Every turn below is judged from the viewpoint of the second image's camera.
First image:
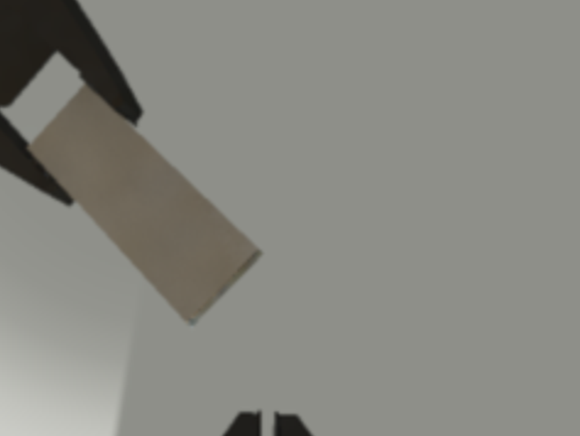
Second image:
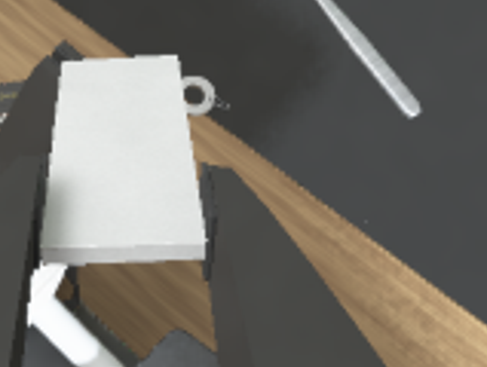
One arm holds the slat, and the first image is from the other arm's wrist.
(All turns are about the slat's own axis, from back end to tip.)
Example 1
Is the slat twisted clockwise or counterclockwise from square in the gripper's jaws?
counterclockwise

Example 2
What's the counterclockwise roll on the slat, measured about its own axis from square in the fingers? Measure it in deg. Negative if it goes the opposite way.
7
